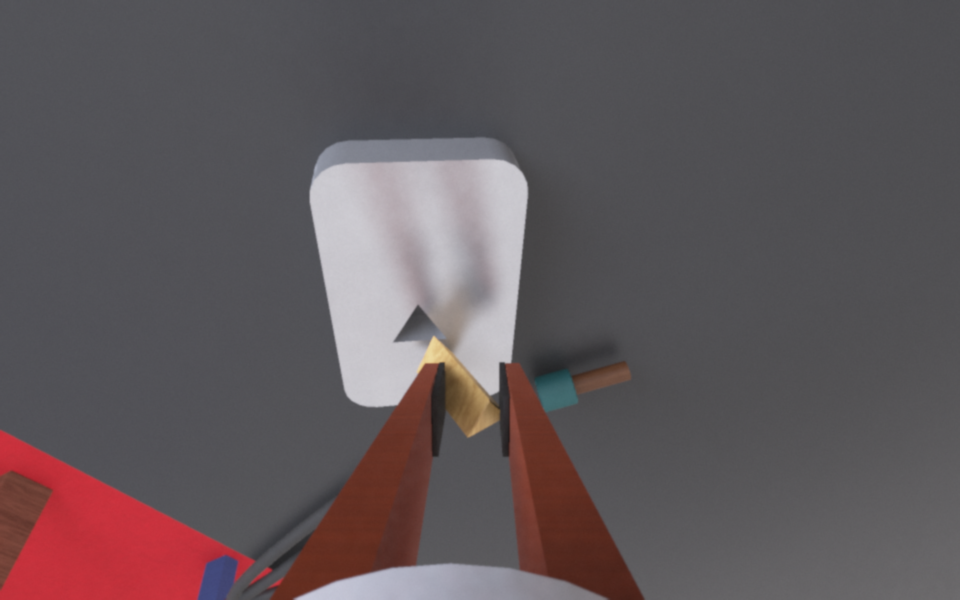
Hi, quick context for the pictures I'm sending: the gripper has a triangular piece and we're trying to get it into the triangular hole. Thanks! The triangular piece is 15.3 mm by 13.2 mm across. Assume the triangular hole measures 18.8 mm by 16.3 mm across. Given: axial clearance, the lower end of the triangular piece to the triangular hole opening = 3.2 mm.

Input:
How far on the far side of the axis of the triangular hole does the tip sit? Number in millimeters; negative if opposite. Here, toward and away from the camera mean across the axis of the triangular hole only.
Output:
9.2

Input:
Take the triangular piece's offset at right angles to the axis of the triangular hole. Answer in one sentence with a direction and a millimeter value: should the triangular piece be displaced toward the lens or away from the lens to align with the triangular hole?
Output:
It should be displaced 9.2 mm toward the lens.

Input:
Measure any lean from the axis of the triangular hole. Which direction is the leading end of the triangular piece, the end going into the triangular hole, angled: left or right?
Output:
left

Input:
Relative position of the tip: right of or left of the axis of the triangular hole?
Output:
right
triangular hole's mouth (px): [419, 328]
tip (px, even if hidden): [434, 353]
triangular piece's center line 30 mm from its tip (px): [483, 411]
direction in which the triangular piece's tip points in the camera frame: [-0.56, -0.54, 0.63]
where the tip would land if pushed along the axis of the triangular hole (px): [433, 347]
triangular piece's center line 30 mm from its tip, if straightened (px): [442, 422]
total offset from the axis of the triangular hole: 10.2 mm
